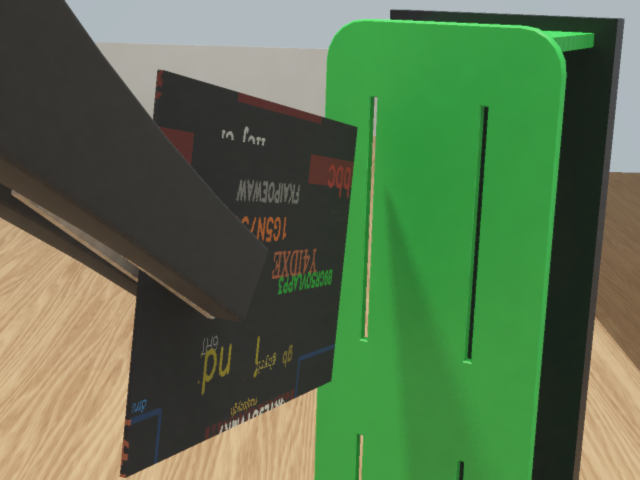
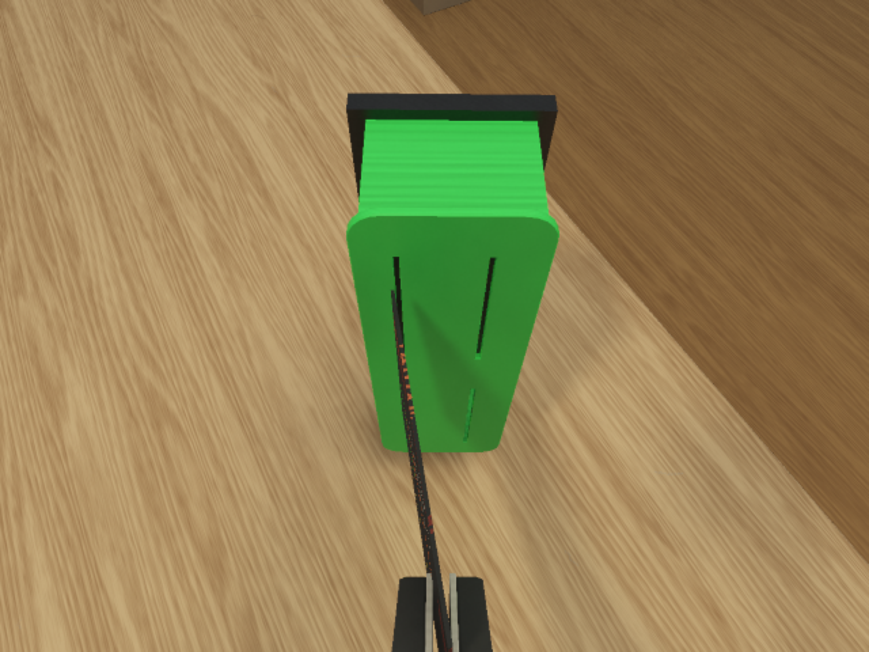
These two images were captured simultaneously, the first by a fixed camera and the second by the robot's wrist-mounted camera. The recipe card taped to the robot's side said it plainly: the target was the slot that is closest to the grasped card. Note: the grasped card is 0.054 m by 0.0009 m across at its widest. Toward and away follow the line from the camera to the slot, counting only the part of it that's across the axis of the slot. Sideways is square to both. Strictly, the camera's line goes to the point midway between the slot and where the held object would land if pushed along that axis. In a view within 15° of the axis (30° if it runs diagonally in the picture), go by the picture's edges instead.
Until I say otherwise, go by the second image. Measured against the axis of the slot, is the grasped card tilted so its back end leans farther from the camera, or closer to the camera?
closer
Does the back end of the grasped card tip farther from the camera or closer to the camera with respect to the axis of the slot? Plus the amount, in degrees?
12.3° closer
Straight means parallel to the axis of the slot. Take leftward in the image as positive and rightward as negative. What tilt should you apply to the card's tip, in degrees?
-8.3°
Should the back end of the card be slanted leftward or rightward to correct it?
It should be slanted leftward.
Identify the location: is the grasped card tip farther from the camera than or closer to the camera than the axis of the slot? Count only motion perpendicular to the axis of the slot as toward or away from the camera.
farther
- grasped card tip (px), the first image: [342, 254]
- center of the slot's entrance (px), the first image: [368, 222]
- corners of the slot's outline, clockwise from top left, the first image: [370, 100], [376, 101], [366, 337], [360, 336]
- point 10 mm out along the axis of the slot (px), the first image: [347, 231]
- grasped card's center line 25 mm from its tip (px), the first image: [301, 259]
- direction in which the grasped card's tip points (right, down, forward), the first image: [0.33, -0.02, 0.94]
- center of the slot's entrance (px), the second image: [399, 314]
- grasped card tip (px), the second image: [398, 356]
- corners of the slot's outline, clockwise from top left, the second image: [392, 259], [398, 259], [405, 357], [400, 357]
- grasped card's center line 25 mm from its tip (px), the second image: [409, 428]
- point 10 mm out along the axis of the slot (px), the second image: [398, 344]
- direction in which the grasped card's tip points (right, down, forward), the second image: [-0.16, -0.73, 0.67]
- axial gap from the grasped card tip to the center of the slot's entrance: 11.3 mm
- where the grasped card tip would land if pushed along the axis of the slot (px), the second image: [399, 323]
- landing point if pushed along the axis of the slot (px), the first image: [366, 243]
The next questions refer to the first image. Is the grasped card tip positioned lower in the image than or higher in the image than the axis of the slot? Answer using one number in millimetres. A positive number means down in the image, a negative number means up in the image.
+4.2
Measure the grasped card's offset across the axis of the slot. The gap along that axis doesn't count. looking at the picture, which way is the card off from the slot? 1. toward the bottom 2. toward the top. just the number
1
